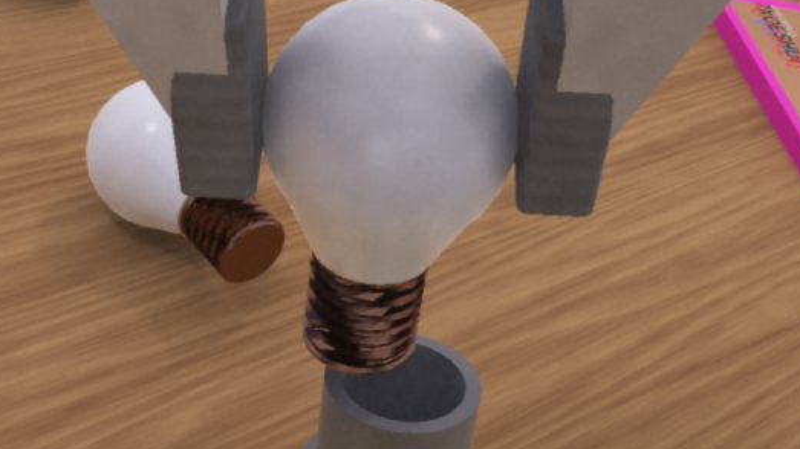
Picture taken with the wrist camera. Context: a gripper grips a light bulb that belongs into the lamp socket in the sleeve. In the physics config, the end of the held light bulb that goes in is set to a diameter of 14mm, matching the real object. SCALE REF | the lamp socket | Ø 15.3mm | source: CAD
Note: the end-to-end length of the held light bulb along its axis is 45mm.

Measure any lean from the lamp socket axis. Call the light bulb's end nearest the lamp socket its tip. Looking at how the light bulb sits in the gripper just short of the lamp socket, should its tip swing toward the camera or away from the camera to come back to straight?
Its tip should swing 4° toward the camera.
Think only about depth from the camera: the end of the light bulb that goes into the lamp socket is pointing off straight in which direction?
Away from the camera
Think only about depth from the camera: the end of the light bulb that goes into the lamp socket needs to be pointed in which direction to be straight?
Toward the camera
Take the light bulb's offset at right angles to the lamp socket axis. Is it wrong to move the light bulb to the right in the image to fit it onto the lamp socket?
No
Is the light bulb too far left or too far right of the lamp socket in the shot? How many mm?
Left, 6.0 mm
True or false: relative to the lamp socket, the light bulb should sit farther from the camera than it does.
False
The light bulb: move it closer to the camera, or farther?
Closer
